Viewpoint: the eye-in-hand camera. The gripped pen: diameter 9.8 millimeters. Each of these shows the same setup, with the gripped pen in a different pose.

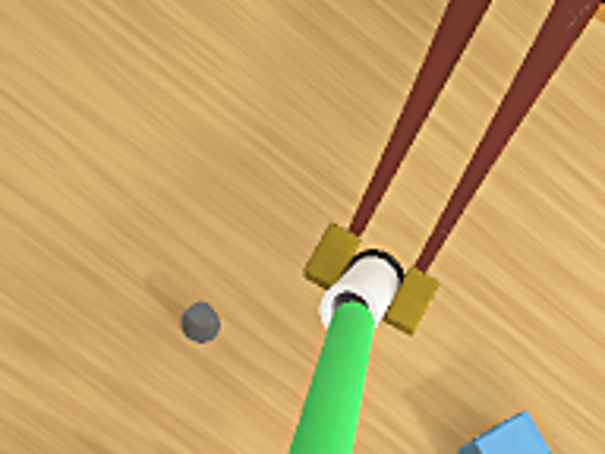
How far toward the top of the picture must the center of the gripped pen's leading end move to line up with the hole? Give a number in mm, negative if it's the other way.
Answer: -6
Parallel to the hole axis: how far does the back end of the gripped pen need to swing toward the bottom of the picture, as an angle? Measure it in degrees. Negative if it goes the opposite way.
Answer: -0.1
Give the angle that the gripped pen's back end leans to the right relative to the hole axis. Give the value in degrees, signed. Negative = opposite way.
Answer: 8.8
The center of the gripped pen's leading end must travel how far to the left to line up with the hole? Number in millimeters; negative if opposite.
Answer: 5

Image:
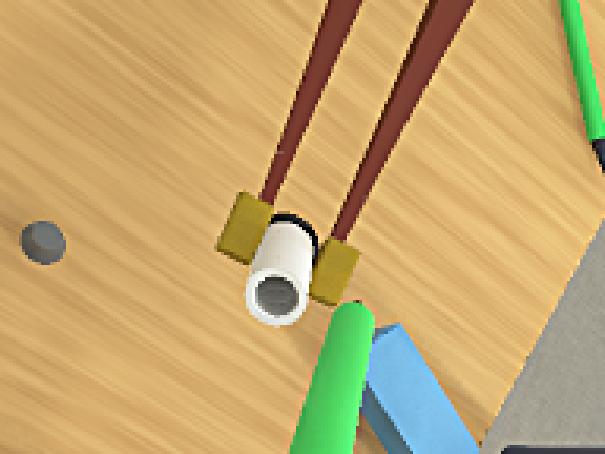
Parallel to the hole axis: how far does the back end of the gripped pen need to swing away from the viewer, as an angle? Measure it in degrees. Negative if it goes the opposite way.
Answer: 8.9
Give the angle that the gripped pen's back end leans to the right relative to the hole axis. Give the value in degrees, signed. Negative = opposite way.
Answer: -4.1
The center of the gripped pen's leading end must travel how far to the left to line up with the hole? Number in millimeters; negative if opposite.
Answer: 20
